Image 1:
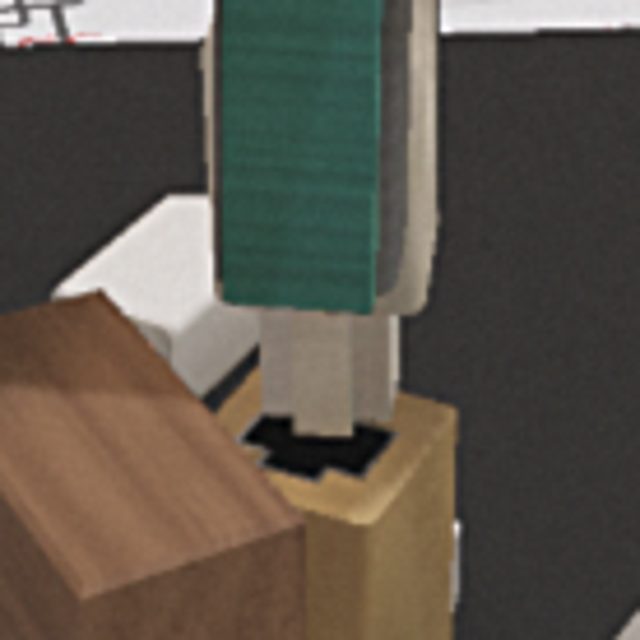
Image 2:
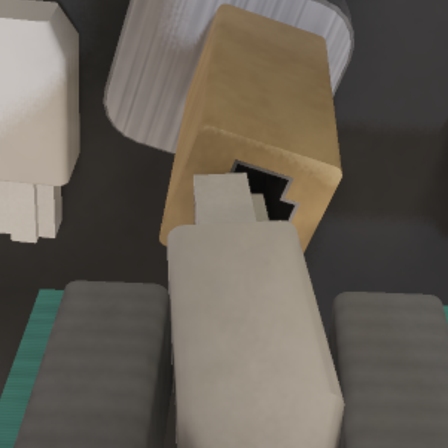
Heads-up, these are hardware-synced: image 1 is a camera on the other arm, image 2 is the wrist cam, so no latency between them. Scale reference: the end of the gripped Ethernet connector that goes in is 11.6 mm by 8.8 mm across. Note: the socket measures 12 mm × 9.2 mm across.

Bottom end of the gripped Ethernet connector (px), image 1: (331, 394)
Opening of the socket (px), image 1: (316, 437)
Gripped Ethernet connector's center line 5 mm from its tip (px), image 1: (330, 350)
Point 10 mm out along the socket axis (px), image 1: (317, 339)
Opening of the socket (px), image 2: (247, 207)
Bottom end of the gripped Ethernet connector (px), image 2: (219, 210)
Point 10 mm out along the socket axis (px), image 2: (245, 253)
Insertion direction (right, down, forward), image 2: [0.08, -0.56, 0.82]
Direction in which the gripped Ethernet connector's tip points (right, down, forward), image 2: [-0.07, -0.57, 0.82]
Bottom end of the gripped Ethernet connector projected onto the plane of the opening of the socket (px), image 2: (220, 201)
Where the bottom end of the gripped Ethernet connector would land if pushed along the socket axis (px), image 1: (331, 415)
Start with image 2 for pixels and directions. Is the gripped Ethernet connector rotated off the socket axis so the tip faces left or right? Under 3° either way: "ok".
Left
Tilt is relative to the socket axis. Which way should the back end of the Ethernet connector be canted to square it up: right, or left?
It should be canted left.
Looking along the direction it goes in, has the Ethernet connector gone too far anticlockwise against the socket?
Yes
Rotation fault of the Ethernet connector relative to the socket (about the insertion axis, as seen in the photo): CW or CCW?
CCW
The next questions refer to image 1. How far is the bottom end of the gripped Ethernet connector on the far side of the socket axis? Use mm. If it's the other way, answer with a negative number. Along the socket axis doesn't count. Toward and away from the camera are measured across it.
3.4
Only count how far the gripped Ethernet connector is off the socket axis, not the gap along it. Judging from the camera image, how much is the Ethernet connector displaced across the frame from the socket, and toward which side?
1.3 mm toward the right
